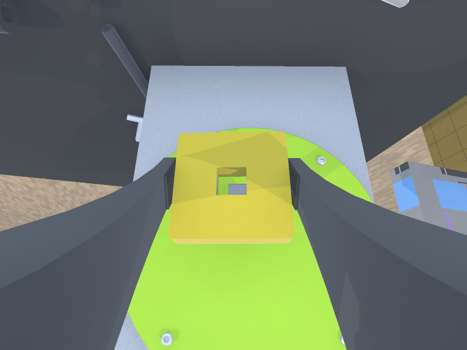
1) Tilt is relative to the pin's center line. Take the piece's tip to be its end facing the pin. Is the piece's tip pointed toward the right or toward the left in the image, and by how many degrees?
Toward the right, 2.5°
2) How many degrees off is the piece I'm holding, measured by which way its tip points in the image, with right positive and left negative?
2.5°
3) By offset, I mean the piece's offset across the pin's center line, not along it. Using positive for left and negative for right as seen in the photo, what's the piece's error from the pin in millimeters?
+3.7 mm
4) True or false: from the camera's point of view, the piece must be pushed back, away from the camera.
False
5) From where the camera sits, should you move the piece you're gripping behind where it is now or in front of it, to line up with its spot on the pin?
In front
